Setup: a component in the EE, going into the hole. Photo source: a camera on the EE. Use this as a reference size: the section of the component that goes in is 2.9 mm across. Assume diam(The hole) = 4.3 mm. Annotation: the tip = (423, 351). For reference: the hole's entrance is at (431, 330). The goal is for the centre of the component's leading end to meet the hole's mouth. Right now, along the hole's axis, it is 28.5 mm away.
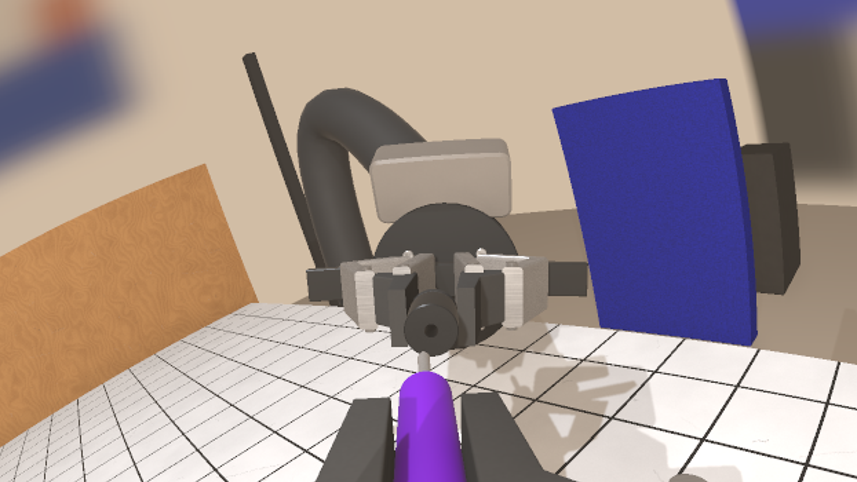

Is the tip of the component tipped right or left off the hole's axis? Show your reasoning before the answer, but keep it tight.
Tip at (423, 351)
50 mm back along its center line: (428, 451)
If it were straight, that would be at (406, 449)
The difference has a component of 21.5 px right
At about 6.21 px/mm, that's 21.5 / 6.21 = 3.5 mm
Its tail end leans asin(3.5 / 50) = 4° that way, so its tip points left
Answer: left
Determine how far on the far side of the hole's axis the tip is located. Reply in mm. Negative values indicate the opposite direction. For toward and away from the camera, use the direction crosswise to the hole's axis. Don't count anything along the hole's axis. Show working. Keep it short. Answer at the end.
Tip at (423, 351), hole at (431, 330)
Gap along the axis ≈ 28.5 mm
Pushed straight in, it lands at (428, 322)
Its miss has a component of 7.7 px towards the camera
Scale that way ≈ 3.16 px/mm
Offset = 7.7 / 3.16 = 2.4 mm
Answer: -2.4
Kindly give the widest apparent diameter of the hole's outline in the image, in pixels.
14 px
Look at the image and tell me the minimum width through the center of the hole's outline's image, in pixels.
13 px
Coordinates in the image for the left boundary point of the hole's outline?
(424, 329)
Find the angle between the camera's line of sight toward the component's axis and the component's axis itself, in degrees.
19°
